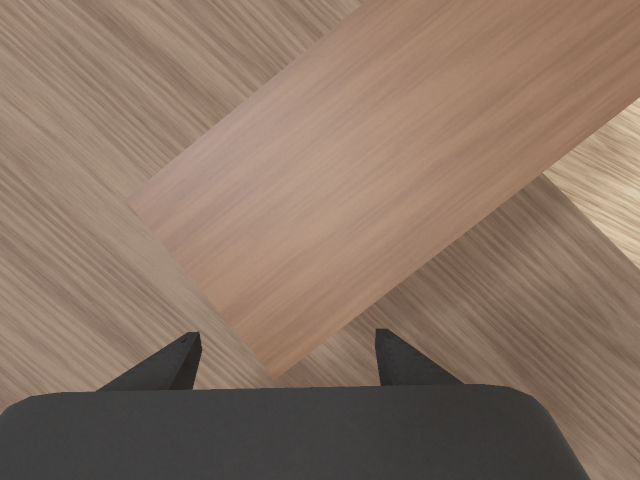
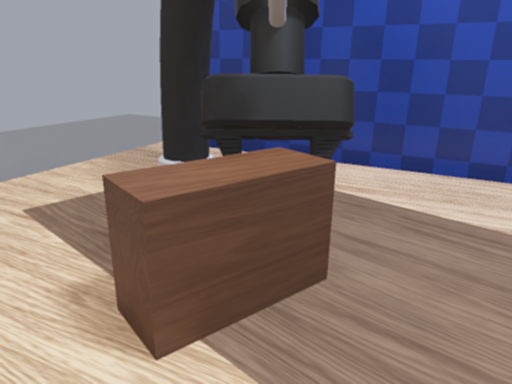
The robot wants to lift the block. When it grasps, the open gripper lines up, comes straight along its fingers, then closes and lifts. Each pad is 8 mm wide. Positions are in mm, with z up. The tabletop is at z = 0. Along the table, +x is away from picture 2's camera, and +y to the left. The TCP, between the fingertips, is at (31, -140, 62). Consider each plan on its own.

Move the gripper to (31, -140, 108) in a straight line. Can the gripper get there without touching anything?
Yes.

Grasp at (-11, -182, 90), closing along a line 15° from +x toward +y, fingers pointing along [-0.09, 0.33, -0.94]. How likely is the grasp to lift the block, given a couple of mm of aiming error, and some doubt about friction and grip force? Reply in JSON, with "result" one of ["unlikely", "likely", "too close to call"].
{"result": "unlikely"}

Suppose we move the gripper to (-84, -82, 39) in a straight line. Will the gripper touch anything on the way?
Yes
